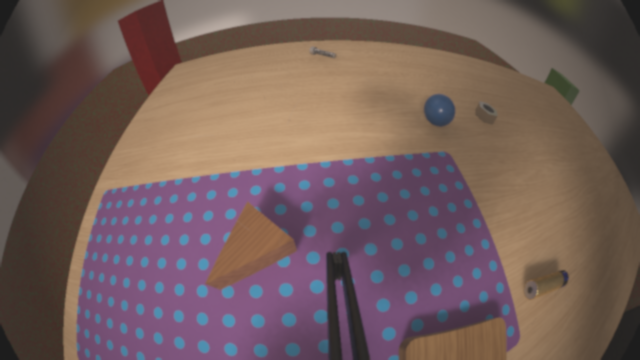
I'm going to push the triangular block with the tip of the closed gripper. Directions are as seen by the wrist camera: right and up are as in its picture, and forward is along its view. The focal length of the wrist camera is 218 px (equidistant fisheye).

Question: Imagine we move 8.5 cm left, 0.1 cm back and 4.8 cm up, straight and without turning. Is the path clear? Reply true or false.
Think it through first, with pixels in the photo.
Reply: Path of the gripper's tip: (336, 260) to (209, 186)
Height above the table: 1.2 cm to 4.1 cm
After 2.4 cm, a finger hits the triangular block at (293, 241).
Answer: false
